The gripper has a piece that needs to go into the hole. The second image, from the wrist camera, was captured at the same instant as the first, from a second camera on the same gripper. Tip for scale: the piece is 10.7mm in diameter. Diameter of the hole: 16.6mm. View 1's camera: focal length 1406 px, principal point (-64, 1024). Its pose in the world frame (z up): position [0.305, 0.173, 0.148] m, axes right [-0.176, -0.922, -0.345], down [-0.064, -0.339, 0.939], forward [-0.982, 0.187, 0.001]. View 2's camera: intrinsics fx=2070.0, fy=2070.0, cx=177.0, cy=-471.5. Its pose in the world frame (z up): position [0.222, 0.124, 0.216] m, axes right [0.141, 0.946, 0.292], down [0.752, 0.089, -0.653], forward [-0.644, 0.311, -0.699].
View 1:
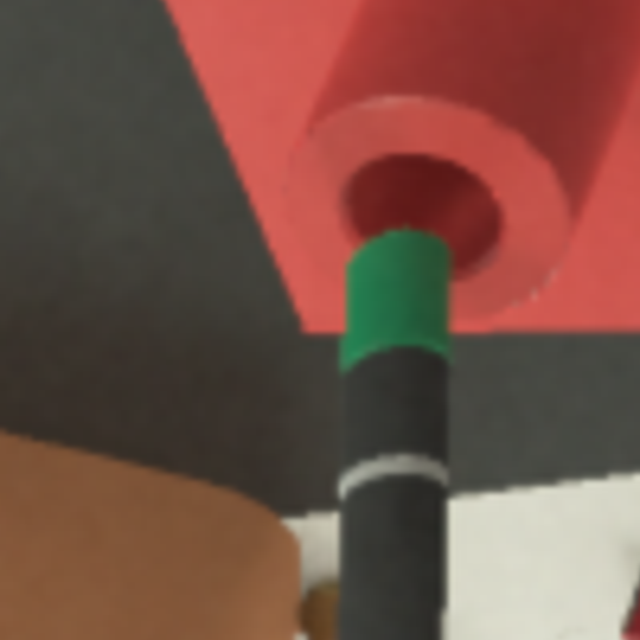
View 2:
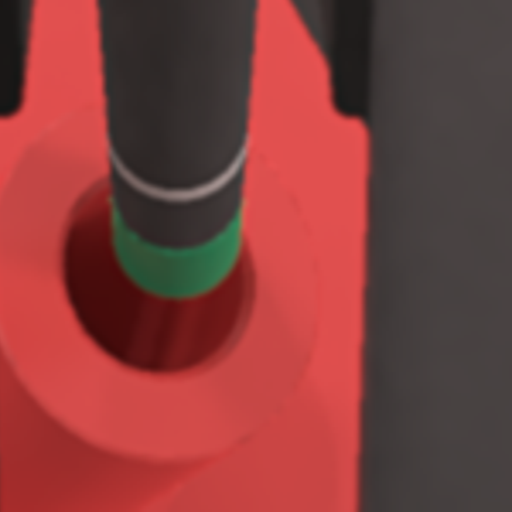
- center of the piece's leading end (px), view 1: (398, 256)
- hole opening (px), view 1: (420, 221)
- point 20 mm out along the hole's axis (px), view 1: (349, 386)
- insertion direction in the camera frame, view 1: [0.40, -0.91, 0.09]
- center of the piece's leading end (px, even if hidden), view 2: (177, 236)
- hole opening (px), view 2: (157, 270)
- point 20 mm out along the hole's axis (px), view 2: (244, 191)
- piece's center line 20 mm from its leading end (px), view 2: (177, 154)
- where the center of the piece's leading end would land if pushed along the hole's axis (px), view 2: (164, 248)
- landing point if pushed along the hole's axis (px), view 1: (408, 231)

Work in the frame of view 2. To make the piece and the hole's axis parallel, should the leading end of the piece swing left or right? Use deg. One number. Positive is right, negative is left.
-20

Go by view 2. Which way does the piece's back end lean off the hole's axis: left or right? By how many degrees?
20° left

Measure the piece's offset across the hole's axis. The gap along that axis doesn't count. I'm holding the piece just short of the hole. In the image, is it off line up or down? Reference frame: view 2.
up
